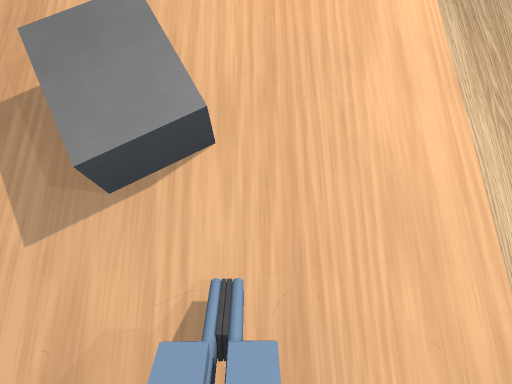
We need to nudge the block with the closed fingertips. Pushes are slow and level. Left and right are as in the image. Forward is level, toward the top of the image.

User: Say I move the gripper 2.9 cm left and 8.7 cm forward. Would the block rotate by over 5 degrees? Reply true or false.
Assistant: true

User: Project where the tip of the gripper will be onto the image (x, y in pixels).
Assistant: (173, 106)

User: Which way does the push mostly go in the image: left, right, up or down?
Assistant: up

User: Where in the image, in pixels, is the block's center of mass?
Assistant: (122, 89)

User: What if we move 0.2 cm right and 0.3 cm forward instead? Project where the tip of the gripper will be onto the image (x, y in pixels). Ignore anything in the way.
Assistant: (231, 284)

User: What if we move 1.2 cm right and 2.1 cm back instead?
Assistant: (256, 348)

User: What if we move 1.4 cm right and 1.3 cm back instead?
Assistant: (261, 324)

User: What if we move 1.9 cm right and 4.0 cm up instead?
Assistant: (282, 287)

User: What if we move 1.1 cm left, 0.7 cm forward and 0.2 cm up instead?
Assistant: (201, 272)

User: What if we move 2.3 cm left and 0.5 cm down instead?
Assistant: (174, 291)

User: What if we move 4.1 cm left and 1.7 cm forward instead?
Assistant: (131, 249)
